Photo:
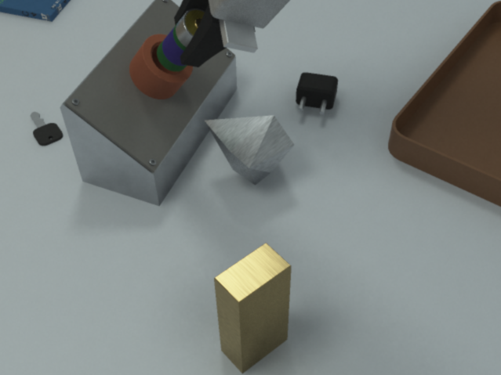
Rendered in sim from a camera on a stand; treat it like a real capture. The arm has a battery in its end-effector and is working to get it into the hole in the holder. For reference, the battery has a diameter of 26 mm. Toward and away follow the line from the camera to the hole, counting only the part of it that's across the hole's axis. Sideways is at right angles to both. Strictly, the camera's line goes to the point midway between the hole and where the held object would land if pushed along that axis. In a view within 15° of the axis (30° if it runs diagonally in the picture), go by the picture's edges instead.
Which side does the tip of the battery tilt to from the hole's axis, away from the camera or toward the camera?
Away
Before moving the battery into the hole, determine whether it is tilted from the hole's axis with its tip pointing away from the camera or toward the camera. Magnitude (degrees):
Away, 5.9 degrees
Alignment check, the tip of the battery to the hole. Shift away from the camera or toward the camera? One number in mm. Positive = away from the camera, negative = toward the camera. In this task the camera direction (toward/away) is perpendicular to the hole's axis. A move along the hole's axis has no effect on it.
4.6
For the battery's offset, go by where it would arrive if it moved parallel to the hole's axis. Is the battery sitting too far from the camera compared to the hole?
No
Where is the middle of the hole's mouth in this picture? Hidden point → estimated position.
(168, 57)
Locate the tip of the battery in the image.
(172, 56)
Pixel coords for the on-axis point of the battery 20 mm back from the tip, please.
(182, 44)
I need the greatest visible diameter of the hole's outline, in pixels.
34 px
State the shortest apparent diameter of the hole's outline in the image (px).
24 px
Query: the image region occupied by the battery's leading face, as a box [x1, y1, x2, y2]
[156, 41, 187, 71]
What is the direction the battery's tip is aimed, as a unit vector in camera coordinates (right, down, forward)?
[-0.49, 0.25, 0.84]
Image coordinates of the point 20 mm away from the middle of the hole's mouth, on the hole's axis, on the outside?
(179, 43)
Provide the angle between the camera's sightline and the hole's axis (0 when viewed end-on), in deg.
42.9 degrees
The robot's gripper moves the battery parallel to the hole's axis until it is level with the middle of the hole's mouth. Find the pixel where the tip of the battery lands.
(167, 62)
